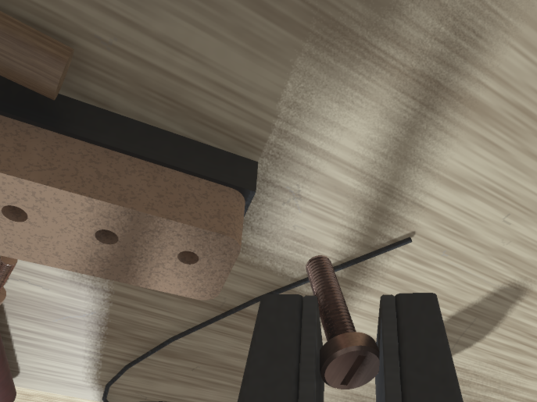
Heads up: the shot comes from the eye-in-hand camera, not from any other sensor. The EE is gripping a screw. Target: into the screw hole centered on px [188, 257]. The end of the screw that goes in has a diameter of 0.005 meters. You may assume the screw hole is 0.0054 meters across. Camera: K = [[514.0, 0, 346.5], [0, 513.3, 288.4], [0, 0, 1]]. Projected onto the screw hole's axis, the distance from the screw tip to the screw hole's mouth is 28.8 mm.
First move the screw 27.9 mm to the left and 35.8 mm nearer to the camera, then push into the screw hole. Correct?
No. That move goes the wrong way. Tilt the screw's tail end 8° to the left and 14° further from the camera, pivoting on its tip. Move the screw 27.9 mm to the left and 35.8 mm further from the camera. Then slide it straight in.
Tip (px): (318,265)
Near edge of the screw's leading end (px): (320,254)
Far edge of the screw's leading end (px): (316,275)
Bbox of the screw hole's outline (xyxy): [177, 250, 198, 264]
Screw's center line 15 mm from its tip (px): (336,319)
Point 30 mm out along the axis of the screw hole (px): (171,357)
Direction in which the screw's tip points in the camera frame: [-0.23, -0.63, 0.74]
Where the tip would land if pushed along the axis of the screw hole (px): (315,165)
